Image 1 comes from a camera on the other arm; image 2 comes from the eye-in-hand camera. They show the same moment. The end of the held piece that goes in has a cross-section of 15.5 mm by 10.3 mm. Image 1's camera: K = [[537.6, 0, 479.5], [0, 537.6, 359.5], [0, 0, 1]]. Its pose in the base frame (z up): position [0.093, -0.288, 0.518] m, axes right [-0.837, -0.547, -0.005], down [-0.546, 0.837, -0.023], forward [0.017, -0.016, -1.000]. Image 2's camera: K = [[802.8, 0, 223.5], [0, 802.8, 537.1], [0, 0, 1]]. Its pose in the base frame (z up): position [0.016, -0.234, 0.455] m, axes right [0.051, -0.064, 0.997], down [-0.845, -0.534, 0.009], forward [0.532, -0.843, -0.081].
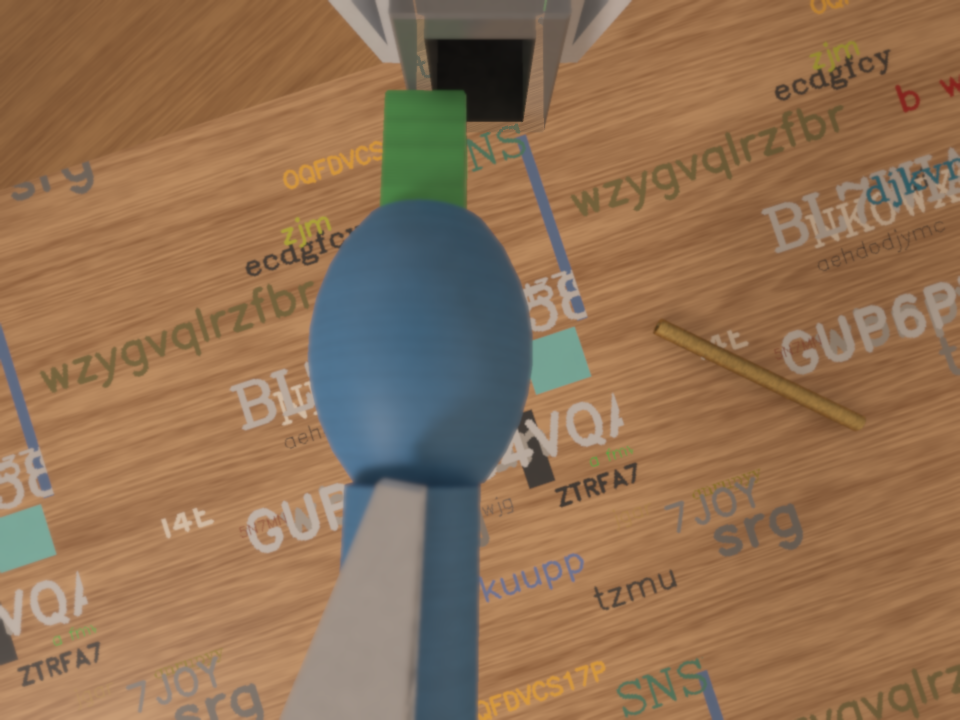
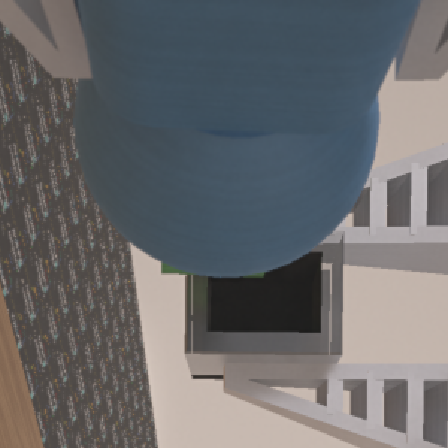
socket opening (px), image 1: x=480, y=85
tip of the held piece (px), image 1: x=430, y=124
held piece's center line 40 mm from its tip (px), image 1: x=422, y=404
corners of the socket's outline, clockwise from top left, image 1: x=424, y=38, x=535, y=38, x=523, y=122, x=436, y=122
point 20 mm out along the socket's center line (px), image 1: x=480, y=238
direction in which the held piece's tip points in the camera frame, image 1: [0.01, -0.99, 0.16]
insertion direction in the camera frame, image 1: [0.00, -1.00, 0.09]
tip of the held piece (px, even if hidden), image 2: x=212, y=243
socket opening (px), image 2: x=264, y=291
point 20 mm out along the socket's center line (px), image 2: x=269, y=246
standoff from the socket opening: 0.8 mm
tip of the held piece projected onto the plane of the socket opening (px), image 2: x=213, y=245
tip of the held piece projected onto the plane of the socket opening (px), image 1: x=430, y=119
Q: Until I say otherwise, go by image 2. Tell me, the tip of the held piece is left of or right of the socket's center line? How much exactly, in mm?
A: left, 7.9 mm
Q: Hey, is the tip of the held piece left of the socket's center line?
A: yes
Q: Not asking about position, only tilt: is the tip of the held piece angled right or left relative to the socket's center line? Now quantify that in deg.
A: left, 4°
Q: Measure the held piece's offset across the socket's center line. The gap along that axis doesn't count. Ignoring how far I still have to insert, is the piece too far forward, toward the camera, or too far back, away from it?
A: It's too far back.
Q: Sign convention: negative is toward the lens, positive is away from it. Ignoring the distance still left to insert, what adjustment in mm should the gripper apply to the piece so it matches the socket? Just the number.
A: -7.1
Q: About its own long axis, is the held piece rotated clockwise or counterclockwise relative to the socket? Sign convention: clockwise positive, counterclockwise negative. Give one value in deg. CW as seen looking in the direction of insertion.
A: 0
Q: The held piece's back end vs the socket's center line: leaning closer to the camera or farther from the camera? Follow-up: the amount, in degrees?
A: farther, 1°
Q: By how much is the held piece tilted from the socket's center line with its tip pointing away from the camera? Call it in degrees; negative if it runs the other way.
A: -1
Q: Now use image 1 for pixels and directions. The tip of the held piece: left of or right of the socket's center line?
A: left
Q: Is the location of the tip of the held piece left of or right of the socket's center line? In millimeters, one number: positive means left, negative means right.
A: 6.6
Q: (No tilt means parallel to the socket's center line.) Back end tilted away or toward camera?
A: toward
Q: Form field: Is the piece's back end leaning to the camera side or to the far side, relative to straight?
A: The back end leans 4° to the camera side.
